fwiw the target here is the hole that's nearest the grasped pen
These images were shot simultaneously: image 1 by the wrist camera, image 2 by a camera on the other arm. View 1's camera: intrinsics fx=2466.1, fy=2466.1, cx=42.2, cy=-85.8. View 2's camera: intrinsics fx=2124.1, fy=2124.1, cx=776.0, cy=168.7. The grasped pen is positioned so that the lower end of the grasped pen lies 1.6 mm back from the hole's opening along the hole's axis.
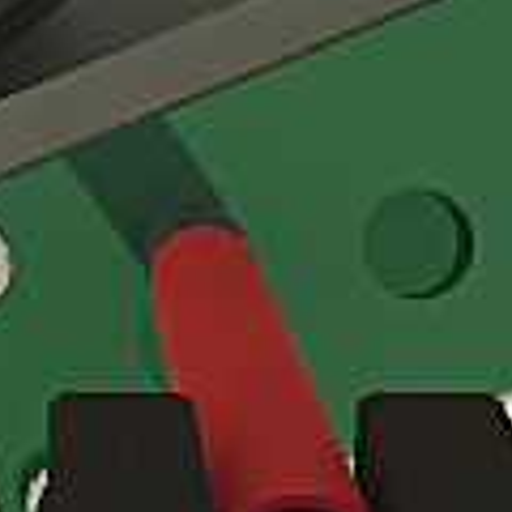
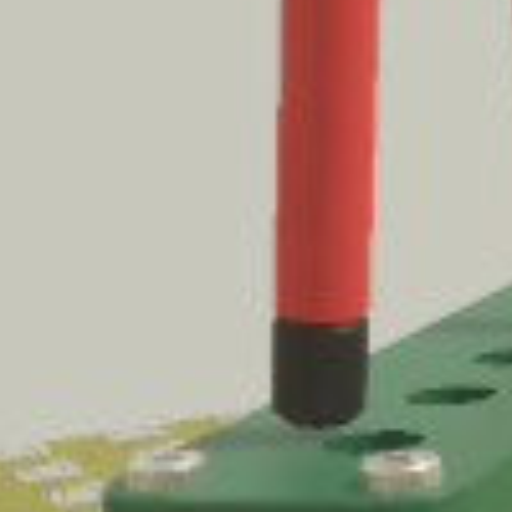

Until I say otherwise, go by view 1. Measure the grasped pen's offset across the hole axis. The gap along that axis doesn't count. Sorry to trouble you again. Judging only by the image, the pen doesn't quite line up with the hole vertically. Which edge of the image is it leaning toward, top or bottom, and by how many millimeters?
Top, 6.6 mm

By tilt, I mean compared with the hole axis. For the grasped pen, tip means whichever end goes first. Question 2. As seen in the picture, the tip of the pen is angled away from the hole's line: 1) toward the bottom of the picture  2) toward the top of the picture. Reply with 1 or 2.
2

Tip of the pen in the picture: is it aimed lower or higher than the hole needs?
higher

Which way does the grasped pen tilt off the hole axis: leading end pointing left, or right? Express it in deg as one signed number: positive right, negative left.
+1

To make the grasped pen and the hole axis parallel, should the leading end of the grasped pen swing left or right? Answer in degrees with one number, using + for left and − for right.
+1

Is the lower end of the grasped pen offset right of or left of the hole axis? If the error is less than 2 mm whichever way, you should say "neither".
neither
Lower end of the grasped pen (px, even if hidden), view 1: [195, 254]
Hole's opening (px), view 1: [192, 337]
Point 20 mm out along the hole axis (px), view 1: [216, 356]
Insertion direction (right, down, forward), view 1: [-0.03, 0.10, 0.99]
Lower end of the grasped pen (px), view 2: [318, 417]
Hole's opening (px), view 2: [372, 442]
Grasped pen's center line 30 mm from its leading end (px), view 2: [328, 81]
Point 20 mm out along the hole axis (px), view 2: [358, 212]
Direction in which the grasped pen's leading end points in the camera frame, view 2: [-0.07, 0.98, 0.20]
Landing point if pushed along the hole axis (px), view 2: [319, 435]
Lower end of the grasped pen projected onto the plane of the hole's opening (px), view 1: [193, 253]
